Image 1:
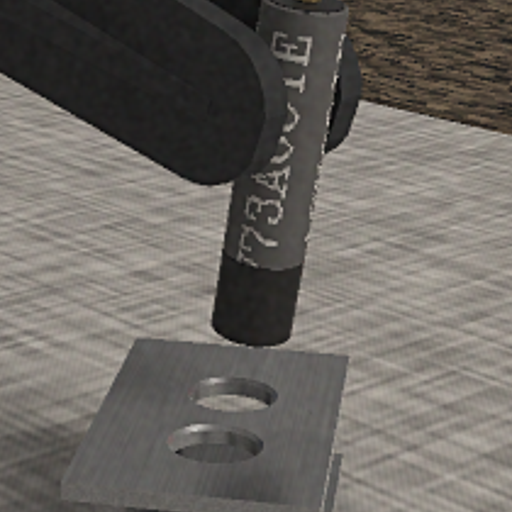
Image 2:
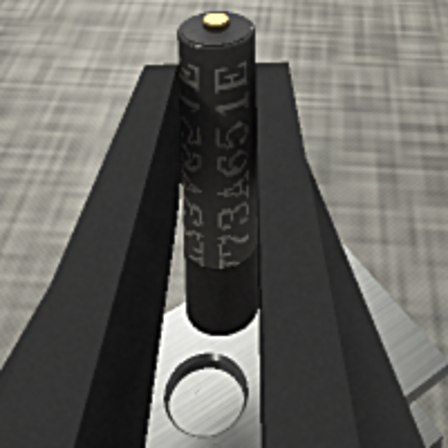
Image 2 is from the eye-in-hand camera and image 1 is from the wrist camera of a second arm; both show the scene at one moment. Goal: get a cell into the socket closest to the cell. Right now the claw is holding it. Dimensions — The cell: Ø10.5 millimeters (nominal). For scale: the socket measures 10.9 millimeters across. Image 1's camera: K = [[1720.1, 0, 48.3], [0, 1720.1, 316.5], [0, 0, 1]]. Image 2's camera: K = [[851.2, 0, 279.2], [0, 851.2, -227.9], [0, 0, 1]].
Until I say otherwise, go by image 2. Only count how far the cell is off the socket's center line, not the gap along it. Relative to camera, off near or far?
Far
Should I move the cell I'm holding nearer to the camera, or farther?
I should move it nearer.
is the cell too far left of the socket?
no
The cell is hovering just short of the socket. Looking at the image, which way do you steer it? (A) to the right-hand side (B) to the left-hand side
B
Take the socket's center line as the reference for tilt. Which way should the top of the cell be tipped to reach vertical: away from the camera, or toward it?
toward
